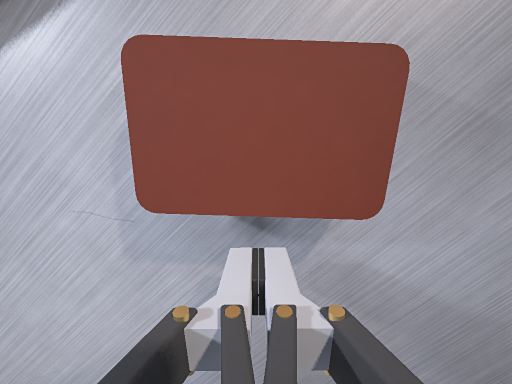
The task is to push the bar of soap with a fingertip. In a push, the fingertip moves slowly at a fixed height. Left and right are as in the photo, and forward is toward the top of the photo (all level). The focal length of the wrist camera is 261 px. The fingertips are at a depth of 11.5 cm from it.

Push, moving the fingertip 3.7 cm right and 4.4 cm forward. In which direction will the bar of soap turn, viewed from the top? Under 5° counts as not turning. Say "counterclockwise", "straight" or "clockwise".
counterclockwise
